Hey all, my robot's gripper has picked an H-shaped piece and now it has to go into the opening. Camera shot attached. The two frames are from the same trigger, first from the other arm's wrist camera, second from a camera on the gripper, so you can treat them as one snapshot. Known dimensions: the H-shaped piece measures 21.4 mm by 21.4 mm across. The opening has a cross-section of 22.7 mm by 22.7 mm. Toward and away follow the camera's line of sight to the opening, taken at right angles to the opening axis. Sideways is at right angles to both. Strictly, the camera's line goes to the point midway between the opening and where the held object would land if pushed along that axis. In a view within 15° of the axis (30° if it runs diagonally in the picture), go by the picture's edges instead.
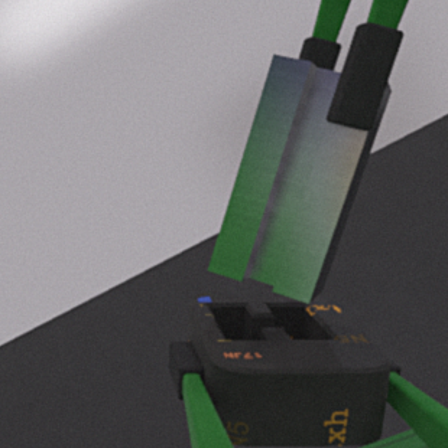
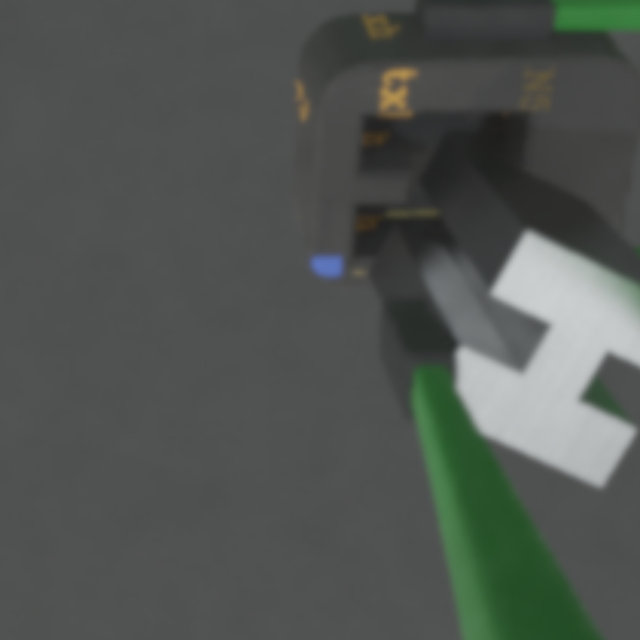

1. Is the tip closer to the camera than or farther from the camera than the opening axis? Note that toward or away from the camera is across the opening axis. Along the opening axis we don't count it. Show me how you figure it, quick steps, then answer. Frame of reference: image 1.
Image 1: tip at x=267, y=280, opening at x=268, y=320
Image 2: tip at x=477, y=237, opening at x=441, y=188
Let g be the gap along the axis, d the offset away from image 1's camera, and s the offset to the right in image 1
s ≈ -0.9 mm
In image 1 it looks 8.5 mm out along the axis: 0.94 g + 0.34 d = 8.5
In image 2 it looks 7.7 mm out along the axis: 0.55 g - 0.56 d - 0.62 s = 7.7
Solving: g = 10.1 mm, d = -2.9 mm
Answer: closer

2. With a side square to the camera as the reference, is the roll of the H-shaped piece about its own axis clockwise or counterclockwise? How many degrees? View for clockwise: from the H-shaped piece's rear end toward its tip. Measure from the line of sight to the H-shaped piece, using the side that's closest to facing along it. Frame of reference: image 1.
clockwise, 8 degrees

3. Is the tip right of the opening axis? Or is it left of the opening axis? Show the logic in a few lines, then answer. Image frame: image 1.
Tip at x=267, y=280, opening at x=268, y=320
Gap along the axis ≈ 10.1 mm
Pushed straight in, it lands at x=263, y=324
Its miss has a component of 4.2 px left
Scale that way ≈ 4.64 px/mm
Offset = 4.2 / 4.64 = 0.9 mm
Answer: left

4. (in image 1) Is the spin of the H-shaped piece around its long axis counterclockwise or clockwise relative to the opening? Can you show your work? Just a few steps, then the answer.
Across its tip, its midline runs from x=220, y=265 to x=316, y=296
Matched to the opening, that would run from x=219, y=269 to x=314, y=292
So it's rolled about 26° clockwise
Answer: clockwise

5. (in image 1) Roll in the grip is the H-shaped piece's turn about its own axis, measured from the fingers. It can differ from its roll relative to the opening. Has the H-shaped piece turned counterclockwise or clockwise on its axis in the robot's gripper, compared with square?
clockwise

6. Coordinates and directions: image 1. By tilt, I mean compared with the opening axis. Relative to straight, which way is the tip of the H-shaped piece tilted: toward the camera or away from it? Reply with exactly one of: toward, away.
toward

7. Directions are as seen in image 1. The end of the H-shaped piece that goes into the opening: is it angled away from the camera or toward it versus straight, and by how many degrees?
Toward the camera, 8°

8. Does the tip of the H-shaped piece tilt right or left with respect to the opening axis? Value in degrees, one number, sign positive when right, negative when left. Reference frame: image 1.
-13

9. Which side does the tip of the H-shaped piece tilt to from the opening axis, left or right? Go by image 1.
left

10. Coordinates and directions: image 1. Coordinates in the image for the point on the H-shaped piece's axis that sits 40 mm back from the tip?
x=327, y=96

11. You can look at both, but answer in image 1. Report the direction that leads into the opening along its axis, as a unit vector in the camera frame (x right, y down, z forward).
[0.01, 0.95, 0.32]

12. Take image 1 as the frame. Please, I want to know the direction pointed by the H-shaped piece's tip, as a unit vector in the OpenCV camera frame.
[-0.24, 0.94, 0.25]

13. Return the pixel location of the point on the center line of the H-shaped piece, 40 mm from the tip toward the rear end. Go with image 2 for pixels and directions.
x=553, y=346

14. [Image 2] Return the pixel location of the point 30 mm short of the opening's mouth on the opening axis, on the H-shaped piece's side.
x=498, y=312

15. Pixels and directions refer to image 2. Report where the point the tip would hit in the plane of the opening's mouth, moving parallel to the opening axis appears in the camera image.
x=458, y=198
